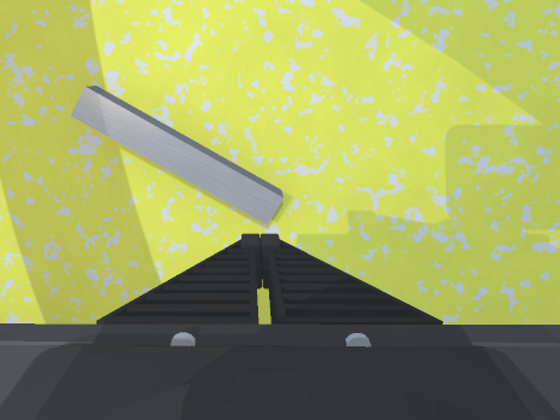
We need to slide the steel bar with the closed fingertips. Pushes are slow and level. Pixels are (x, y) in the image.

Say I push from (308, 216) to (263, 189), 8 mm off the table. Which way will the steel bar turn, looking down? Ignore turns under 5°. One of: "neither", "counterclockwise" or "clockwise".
neither
